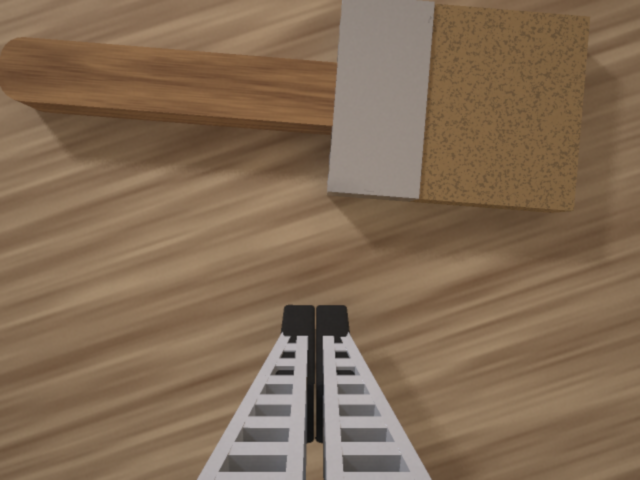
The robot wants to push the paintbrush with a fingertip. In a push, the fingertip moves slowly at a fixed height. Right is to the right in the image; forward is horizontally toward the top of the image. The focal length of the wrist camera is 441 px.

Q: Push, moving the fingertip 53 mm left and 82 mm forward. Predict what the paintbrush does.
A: It slides, and turns clockwise by about 15° (seen from above).

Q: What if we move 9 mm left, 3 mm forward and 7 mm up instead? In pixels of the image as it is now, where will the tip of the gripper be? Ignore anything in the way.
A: (283, 324)

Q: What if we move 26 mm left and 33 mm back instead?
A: (228, 443)

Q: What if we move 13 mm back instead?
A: (315, 373)
